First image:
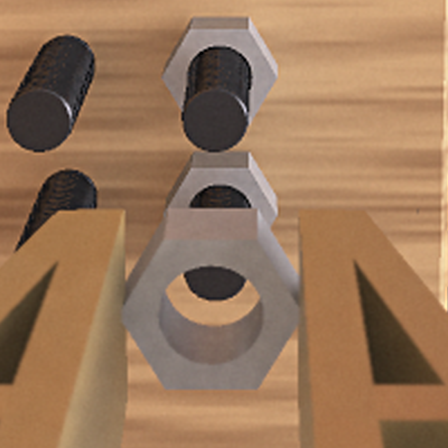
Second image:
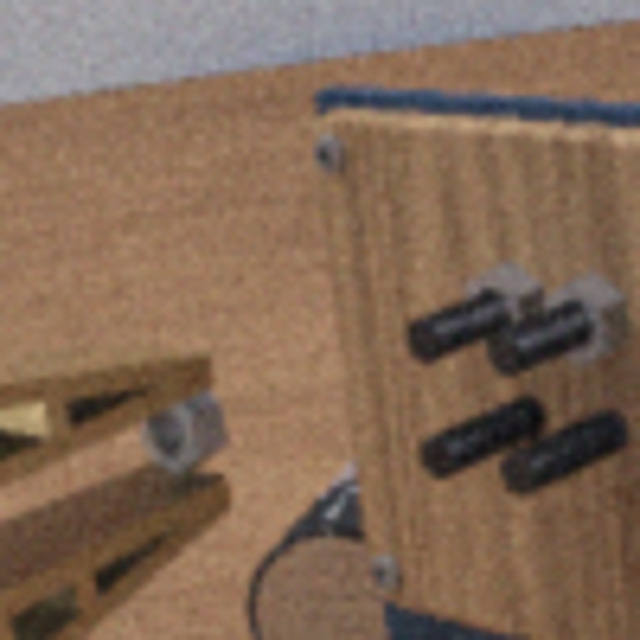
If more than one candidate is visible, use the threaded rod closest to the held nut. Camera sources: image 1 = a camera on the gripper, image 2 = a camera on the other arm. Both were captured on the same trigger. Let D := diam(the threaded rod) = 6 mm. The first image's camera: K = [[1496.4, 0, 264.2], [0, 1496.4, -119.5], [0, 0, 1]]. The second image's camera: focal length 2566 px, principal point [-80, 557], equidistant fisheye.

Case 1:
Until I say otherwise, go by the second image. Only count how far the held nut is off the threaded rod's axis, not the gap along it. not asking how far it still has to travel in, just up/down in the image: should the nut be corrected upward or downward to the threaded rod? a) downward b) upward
a

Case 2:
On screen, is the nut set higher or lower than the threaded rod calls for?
higher

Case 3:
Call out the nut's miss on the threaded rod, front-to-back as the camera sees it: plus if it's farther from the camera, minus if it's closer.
+0.7 mm
